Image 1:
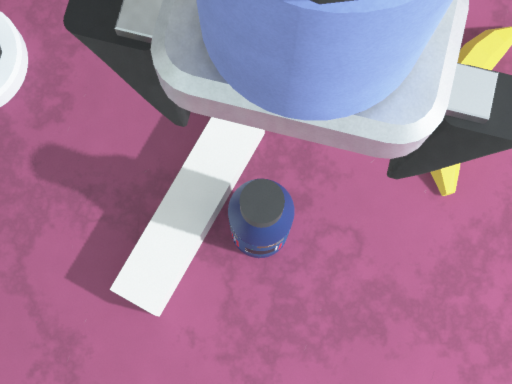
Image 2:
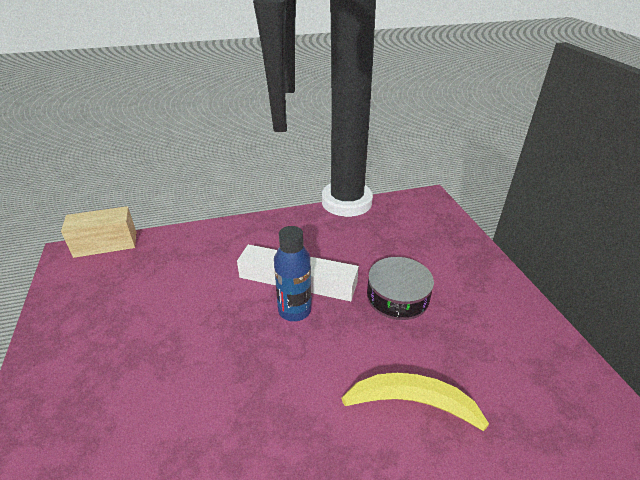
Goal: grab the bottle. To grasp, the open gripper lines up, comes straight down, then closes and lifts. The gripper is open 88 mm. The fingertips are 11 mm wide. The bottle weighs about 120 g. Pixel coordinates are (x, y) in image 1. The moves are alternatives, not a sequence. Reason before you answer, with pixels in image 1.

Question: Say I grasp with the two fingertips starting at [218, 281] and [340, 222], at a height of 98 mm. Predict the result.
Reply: Way in: clear.
Between the pads: nothing. They close 8 mm to the side of it.
Answer: The fingers miss it, and close on air.

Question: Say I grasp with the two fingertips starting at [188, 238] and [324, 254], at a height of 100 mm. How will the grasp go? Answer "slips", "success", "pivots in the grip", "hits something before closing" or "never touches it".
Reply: Way in: clear.
Between the pads: nothing. They close 3 mm to the side of it.
Answer: never touches it

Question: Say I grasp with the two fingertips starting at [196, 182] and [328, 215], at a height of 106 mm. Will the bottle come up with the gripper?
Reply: Way in: clear.
The fingers overlap it by 21 mm from their tips.
Width at the pads: 27 mm
Once gripped, the pads press on it about 5° from head-on.
Weight: about 120 g
Center of mass: [260, 218], 5 mm horizontally from the middle of where it's gripped
The pads can hold that.
Answer: Yes.
